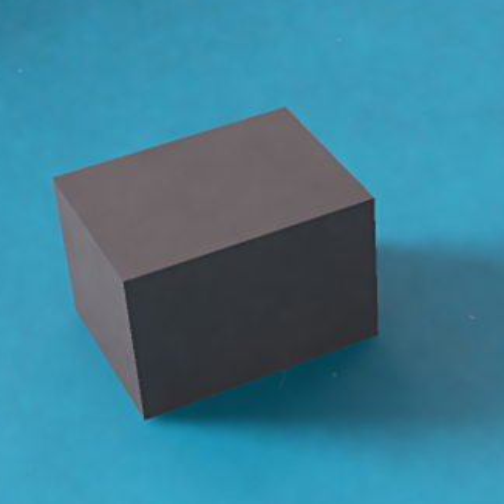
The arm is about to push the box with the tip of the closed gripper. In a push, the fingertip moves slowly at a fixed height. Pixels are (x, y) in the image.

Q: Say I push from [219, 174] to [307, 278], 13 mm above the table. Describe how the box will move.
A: It slides, and turns clockwise by about 55° (seen from above).
